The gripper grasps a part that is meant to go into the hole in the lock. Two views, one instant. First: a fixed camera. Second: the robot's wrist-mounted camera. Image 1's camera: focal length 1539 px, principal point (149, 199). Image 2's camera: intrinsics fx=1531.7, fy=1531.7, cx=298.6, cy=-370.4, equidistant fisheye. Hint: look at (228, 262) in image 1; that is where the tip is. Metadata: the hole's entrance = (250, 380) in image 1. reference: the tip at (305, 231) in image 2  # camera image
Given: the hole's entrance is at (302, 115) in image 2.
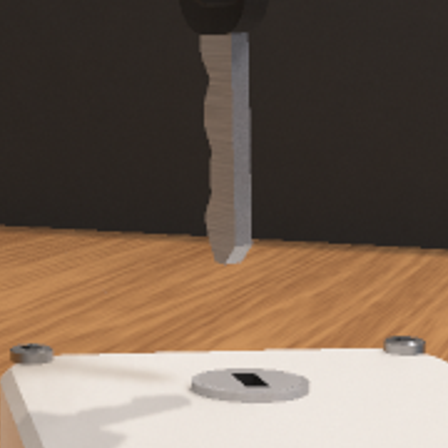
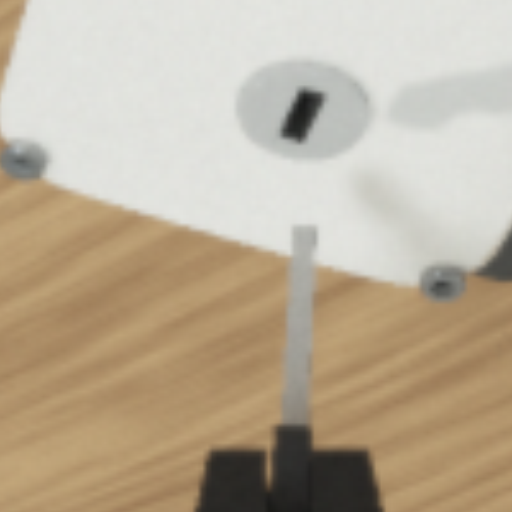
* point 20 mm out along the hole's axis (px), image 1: (252, 242)
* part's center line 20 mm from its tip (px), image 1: (225, 124)
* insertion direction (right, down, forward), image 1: [-0.01, 1.00, 0.09]
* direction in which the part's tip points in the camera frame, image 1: [0.03, 0.99, 0.13]
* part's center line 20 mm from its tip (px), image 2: (298, 359)
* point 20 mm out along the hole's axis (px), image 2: (286, 230)
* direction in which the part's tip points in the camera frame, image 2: [0.04, -0.42, 0.91]
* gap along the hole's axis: 17 mm
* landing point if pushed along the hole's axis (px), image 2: (316, 136)
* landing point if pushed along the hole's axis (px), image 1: (226, 376)
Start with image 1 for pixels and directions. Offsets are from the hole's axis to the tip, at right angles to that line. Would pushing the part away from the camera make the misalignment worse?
Yes
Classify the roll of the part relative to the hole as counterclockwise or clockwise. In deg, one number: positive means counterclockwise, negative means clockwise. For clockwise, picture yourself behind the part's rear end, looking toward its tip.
18
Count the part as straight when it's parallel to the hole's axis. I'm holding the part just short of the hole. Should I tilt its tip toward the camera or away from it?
Toward the camera.
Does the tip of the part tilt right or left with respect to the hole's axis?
right
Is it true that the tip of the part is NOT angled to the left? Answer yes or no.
yes
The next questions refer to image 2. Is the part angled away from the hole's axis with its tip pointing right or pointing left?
left
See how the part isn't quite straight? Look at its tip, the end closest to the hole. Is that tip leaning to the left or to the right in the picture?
Left
